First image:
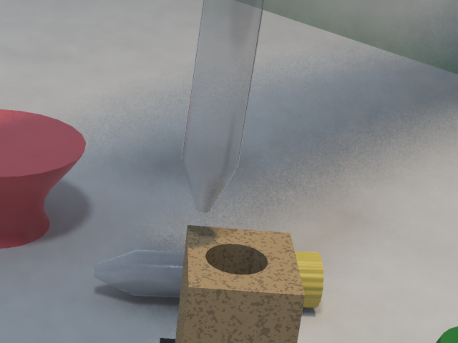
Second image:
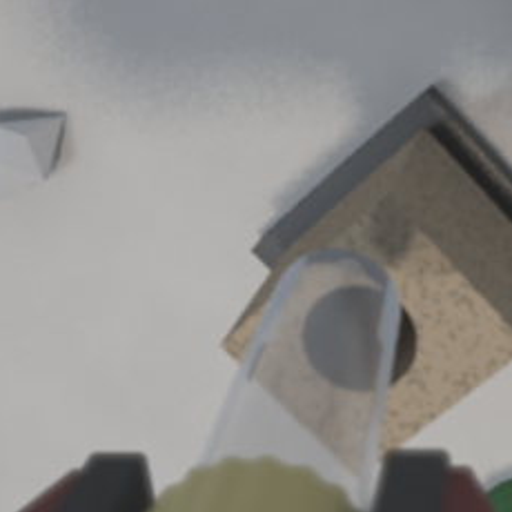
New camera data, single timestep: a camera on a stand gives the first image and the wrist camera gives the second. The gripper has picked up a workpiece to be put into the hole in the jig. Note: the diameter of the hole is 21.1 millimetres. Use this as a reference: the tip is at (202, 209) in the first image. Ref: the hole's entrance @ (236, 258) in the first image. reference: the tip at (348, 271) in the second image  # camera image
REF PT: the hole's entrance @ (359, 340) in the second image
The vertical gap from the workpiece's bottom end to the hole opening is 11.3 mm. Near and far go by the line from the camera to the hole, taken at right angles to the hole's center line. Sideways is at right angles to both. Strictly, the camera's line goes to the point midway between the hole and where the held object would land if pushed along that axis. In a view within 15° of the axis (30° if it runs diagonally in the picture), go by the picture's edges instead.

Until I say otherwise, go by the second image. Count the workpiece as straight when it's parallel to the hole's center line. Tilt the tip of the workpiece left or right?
Right
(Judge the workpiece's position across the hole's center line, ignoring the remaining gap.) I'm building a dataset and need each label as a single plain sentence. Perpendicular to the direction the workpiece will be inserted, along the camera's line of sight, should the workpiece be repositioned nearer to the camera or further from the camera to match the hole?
It should be repositioned further from the camera.
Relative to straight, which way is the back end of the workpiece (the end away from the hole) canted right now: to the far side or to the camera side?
Camera side
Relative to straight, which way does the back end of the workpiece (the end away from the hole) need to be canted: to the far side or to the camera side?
Far side
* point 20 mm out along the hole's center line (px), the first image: (243, 205)
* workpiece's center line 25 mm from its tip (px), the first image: (212, 140)
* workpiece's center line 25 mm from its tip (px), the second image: (330, 328)
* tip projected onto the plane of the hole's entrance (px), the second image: (360, 249)
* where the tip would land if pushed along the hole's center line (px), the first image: (199, 239)
